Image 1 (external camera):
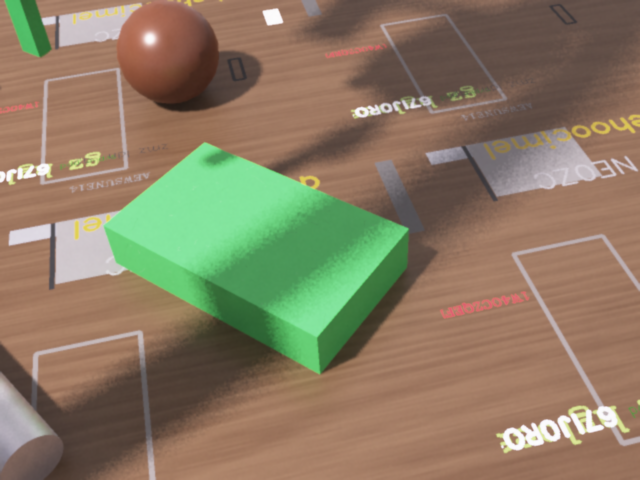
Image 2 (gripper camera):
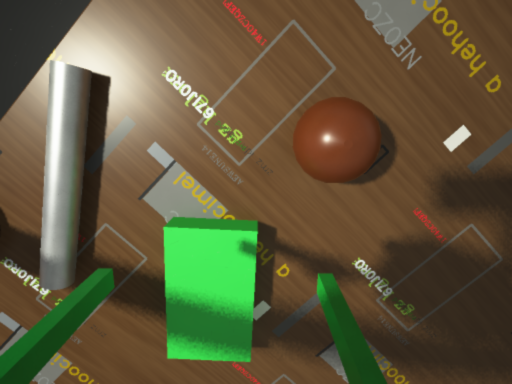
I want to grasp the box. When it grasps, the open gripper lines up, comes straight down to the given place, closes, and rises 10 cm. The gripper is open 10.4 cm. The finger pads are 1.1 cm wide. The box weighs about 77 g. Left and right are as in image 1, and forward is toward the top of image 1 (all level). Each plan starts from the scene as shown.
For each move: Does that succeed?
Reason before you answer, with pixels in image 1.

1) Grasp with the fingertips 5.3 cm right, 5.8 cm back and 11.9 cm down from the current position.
Open fingertips: [194, 320] and [310, 197]
Their height above the table: 0.6 cm
Way in: clear.
The fingers overlap it by 2.2 cm from their tips.
Width at the pads: 8.0 cm
Once gripped, the pads press on it head-on.
Weight: about 77 g
Center of mass: [256, 246], 0.2 cm horizontally from the middle of where it's gripped
The pads can hold that.
Answer: Yes.

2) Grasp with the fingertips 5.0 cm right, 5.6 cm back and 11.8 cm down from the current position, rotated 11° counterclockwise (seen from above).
Open fingertips: [205, 322] and [290, 189]
Their height above the table: 0.7 cm
Way in: clear.
The fingers overlap it by 2.1 cm from their tips.
Width at the pads: 8.4 cm
Once gripped, the pads press on it about 10° from head-on.
Weight: about 77 g
Center of mass: [256, 246], 0.5 cm horizontally from the middle of where it's gripped
The pads can hold that.
Answer: Yes.

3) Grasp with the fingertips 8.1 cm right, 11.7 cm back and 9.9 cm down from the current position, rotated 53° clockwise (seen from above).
Open fingertips: [192, 325] and [419, 306]
Their height above the table: 2.6 cm
Way in: clear.
The fingers overlap it by 0.2 cm from their tips.
They meet a corner or a slope.
That's too steep for friction to hold.
Answer: No.

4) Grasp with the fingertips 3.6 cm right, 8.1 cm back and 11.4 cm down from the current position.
Open fingertips: [150, 352] and [277, 219]
Their height above the table: 1.1 cm
Way in: a finger hits the box at [286, 193].
Answer: No.

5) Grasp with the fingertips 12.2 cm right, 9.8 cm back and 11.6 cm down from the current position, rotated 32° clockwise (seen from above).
Open fingertips: [294, 343] and [482, 268]
Their height above the table: 0.9 cm
Way in: a finger hits the box at [277, 316].
Answer: No.

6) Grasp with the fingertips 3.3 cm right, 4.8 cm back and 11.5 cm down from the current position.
Open fingertips: [155, 300] and [275, 181]
Their height above the table: 1.0 cm
Way in: clear.
The fingers overlap it by 1.8 cm from their tips.
Width at the pads: 8.0 cm
Once gripped, the pads press on it head-on.
Weight: about 77 g
Center of mass: [256, 246], 2.4 cm horizontally from the middle of where it's gripped
The pads can hold that.
Answer: Yes.
